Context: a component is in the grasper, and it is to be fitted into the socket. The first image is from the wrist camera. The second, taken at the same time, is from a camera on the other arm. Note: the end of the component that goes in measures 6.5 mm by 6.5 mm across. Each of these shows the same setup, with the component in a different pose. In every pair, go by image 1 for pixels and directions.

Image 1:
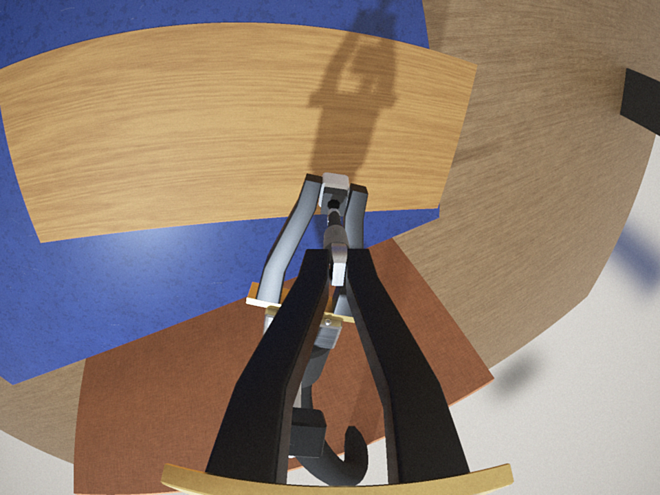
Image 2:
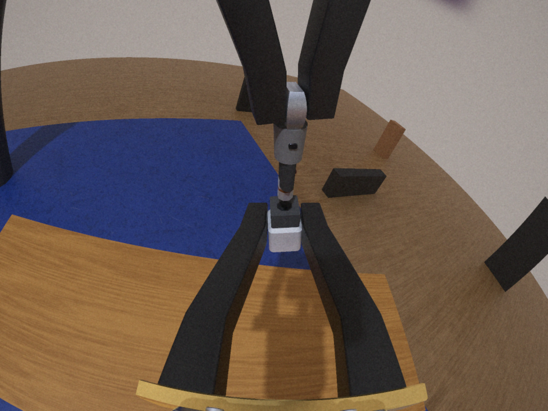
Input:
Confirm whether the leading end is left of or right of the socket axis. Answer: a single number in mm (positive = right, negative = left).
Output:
-0.2

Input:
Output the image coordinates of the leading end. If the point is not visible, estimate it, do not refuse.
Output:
(333, 213)

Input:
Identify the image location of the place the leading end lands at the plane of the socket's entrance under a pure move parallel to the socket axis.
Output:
(333, 207)

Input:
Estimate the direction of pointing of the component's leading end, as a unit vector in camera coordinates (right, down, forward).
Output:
[-0.03, -0.60, 0.80]

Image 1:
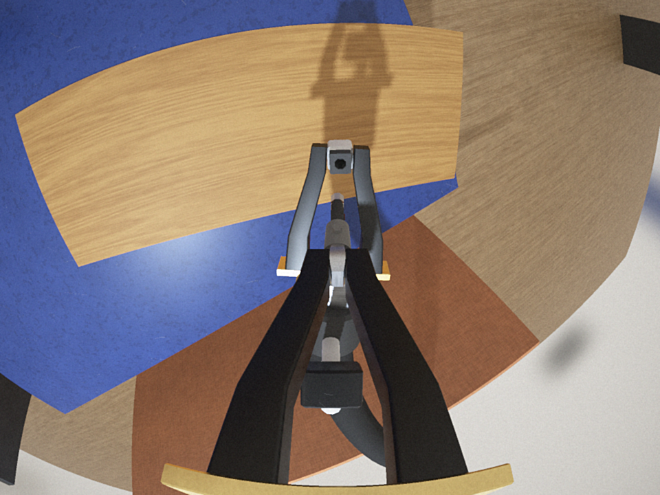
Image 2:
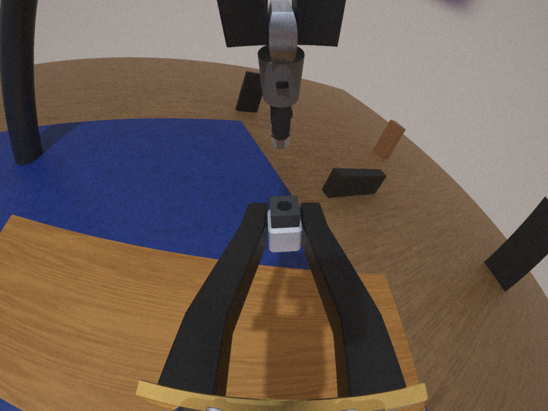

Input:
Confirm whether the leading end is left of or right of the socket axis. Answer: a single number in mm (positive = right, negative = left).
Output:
-2.2

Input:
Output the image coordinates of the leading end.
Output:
(337, 197)

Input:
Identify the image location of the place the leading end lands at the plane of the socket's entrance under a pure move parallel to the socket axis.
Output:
(336, 171)

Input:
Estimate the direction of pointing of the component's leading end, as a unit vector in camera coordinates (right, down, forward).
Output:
[0.01, -0.80, 0.61]

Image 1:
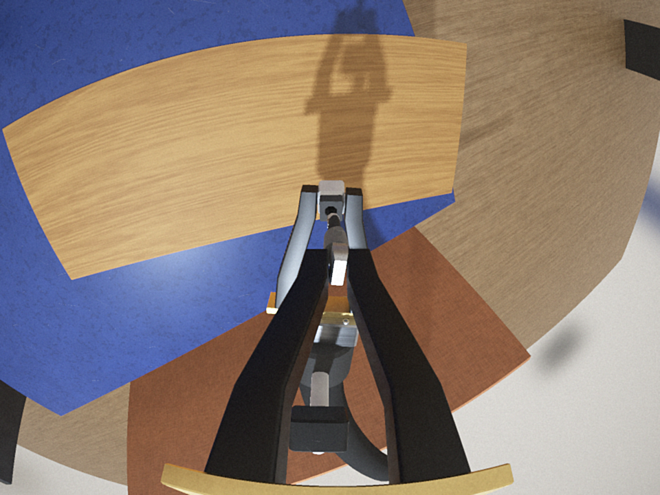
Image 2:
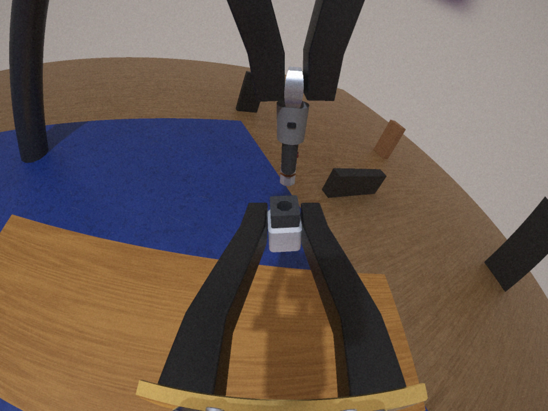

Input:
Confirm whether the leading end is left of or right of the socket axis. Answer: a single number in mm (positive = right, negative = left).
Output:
1.3

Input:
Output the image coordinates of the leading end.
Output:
(333, 218)

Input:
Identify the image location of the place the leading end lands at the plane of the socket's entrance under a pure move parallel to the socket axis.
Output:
(333, 207)

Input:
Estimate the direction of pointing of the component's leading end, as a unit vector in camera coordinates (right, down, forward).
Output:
[-0.04, -0.54, 0.84]
